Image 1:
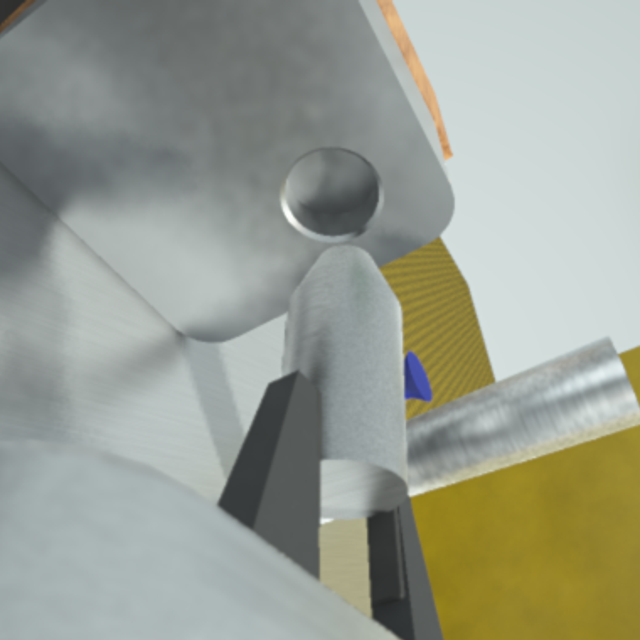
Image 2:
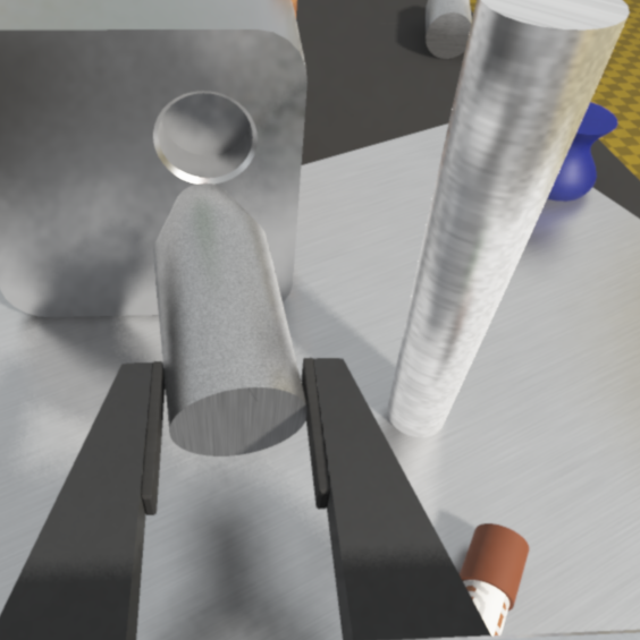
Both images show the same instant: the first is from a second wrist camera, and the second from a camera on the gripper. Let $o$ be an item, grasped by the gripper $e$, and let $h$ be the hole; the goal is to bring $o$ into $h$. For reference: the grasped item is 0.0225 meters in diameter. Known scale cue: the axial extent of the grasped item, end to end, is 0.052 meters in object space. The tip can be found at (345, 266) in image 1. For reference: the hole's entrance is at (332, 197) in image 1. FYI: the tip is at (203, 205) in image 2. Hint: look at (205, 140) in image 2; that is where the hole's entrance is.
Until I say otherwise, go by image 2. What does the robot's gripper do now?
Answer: Swing the item's back end 7° left and 6° to the near side, pivoting on its tip. Shift the item 3.1 mm to the far side. Then guide it straight in.
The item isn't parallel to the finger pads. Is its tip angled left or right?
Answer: left
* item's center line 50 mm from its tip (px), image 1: (339, 482)
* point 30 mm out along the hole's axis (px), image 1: (333, 270)
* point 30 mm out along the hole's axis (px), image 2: (204, 215)
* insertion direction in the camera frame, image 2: [-0.05, -0.74, 0.68]
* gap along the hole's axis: 30.7 mm
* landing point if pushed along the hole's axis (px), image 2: (205, 128)
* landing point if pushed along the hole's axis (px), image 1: (343, 191)
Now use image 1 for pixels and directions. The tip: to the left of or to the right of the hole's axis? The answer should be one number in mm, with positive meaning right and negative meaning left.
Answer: +2.7
